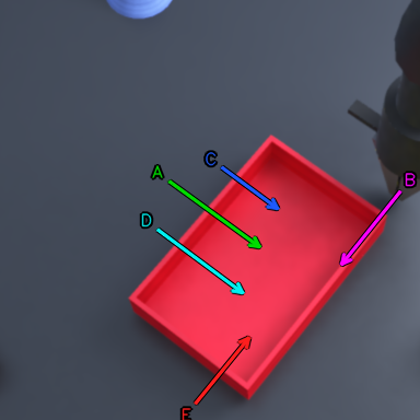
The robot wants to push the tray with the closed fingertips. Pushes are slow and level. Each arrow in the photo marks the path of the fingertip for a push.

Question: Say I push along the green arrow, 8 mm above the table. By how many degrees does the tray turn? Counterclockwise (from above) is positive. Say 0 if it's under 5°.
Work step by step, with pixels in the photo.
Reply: The push goes from (169, 181) to (259, 246).
In the photo, it goes mostly right.
The center of mass is at (260, 266).
The push's line passes above the center of mass.
Pushing right, above the center of mass, turns it clockwise.
Answer: -6
